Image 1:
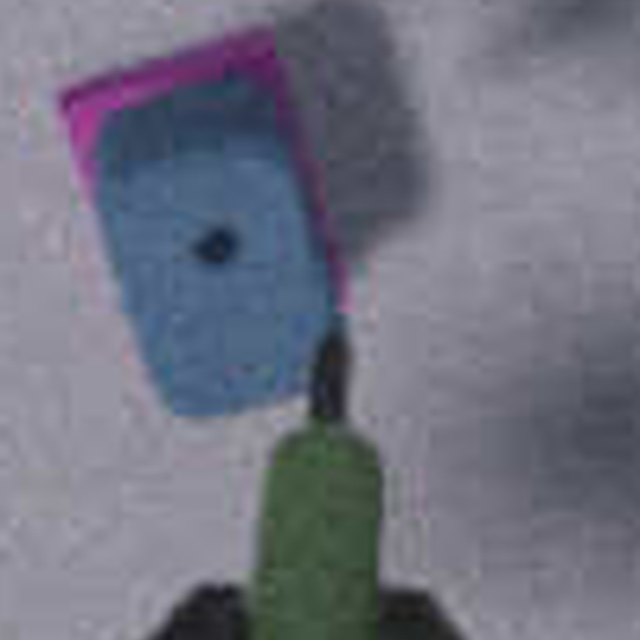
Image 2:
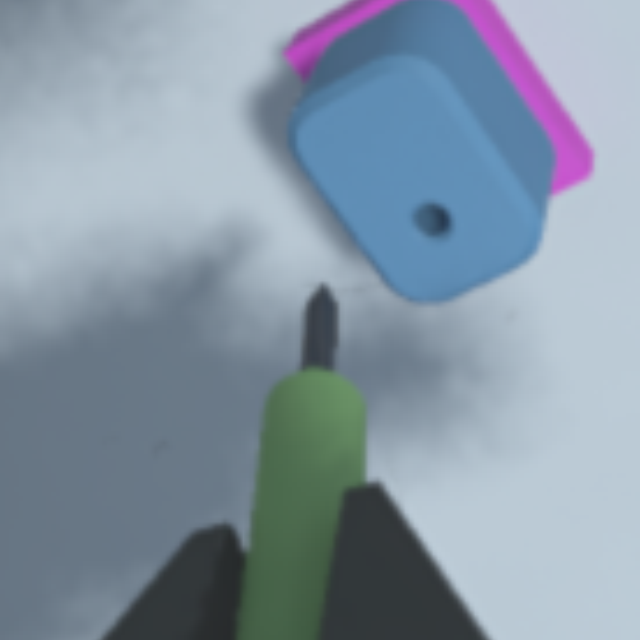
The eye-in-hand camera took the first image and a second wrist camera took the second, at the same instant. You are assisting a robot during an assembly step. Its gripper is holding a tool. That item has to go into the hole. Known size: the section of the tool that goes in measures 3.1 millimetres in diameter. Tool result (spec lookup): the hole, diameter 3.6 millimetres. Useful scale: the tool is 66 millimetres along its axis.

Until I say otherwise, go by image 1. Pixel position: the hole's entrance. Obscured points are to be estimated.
[220, 248]

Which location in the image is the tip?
[333, 326]

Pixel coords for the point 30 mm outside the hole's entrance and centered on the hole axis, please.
[260, 422]

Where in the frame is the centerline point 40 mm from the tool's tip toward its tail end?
[314, 619]

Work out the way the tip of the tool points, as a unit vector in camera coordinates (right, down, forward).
[0.04, -0.38, 0.93]

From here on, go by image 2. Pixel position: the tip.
[323, 284]

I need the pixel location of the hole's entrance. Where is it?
[430, 223]

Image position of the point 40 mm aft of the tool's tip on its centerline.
[306, 543]

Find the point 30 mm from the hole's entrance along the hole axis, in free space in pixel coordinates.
[378, 397]

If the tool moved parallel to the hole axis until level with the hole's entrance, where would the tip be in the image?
[347, 222]

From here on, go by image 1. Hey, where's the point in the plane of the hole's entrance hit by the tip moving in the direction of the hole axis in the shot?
[313, 263]

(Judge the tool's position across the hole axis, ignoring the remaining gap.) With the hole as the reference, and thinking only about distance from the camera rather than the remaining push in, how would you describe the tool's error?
Further from the camera than the target

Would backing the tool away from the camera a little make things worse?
Yes

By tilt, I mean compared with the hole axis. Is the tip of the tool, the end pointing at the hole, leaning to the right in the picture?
Yes

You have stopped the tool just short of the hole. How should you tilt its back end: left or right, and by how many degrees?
Right, 10°

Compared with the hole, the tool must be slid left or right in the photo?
Left

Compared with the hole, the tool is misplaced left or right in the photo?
Right
